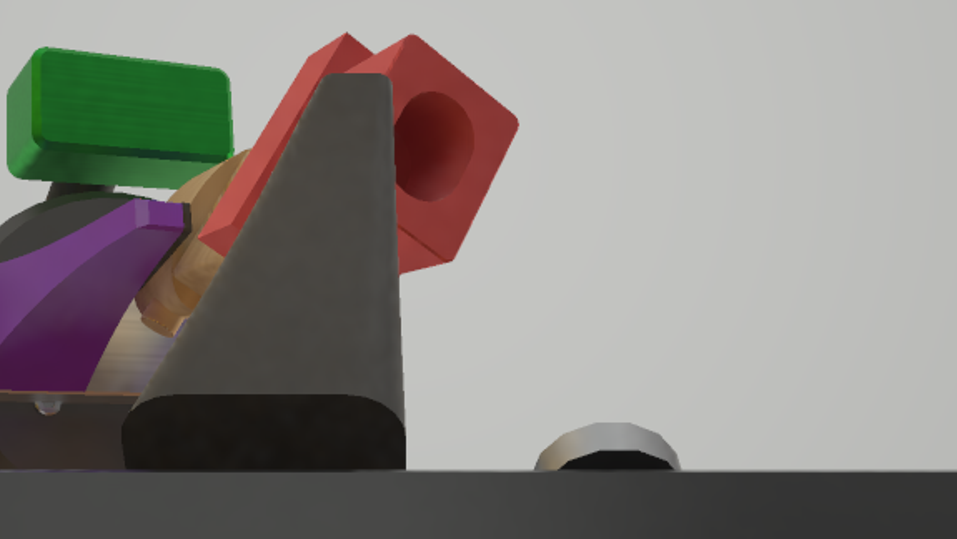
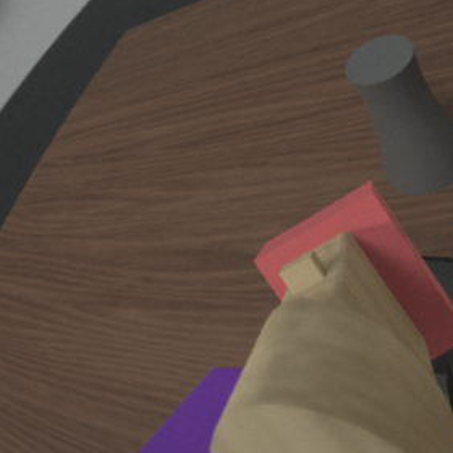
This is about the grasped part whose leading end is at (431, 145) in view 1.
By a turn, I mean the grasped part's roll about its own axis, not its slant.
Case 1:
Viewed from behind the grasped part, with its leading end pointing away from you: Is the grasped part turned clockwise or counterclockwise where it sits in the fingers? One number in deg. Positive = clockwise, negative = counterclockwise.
-30

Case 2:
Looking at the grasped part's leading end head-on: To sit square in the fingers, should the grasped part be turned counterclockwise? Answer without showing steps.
Yes
